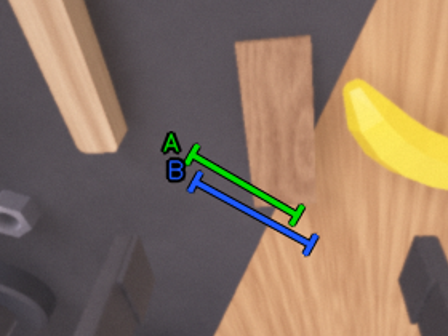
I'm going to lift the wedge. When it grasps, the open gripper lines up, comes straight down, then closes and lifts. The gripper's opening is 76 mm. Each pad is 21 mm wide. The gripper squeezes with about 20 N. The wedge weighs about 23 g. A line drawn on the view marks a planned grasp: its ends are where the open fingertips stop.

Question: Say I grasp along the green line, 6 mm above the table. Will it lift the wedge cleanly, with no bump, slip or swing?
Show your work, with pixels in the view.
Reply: Open fingertips: (191, 154) and (296, 215)
Way in: clear.
The fingers overlap it by 19 mm from their tips.
They meet a corner or a slope.
That's too steep for friction to hold.
Answer: No.
